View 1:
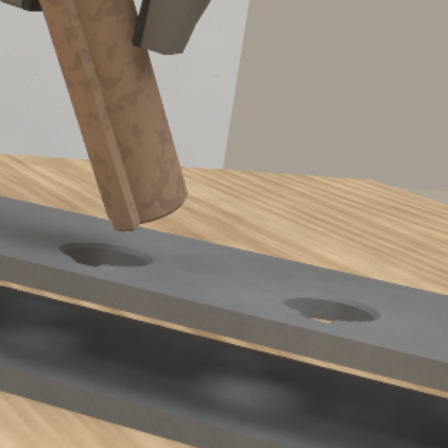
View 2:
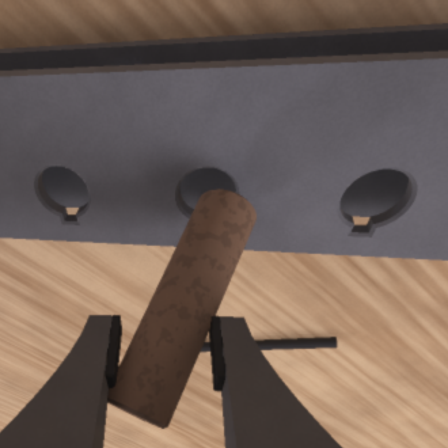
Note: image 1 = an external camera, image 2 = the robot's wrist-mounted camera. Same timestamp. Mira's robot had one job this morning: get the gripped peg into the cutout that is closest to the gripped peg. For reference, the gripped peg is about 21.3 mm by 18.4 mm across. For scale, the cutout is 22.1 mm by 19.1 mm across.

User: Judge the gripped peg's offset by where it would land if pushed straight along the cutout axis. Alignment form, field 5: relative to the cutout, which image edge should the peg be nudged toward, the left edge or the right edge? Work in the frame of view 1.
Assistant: Left edge

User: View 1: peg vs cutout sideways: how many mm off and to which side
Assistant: 7.8 mm, right

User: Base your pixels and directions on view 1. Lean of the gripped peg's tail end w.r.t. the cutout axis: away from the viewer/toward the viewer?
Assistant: Toward

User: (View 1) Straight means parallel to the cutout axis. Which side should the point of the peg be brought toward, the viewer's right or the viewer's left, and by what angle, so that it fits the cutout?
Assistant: The viewer's left, 23°

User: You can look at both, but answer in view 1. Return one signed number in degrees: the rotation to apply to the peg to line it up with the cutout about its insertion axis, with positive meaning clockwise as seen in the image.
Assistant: -2

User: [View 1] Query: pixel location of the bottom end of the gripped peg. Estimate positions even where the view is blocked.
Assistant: [148, 207]

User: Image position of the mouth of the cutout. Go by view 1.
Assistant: [106, 254]

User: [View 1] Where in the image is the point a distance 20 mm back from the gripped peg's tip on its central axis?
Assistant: [123, 123]

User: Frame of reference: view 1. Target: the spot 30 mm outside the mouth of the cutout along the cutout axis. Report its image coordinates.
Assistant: [124, 119]

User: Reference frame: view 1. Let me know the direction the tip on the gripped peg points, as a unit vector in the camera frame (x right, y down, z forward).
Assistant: [0.27, 0.87, 0.42]

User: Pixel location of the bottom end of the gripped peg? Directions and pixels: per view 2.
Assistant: [227, 208]

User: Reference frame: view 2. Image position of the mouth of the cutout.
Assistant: [206, 196]

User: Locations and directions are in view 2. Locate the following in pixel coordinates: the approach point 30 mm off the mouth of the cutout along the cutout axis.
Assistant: [198, 254]

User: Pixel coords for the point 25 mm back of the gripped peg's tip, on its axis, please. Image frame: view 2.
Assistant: [196, 278]

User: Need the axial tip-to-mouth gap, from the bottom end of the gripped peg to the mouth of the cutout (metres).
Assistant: 0.0116

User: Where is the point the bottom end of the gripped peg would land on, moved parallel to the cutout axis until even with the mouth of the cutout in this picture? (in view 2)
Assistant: [229, 188]

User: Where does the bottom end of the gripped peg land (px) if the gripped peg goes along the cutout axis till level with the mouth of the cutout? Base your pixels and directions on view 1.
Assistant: [141, 258]
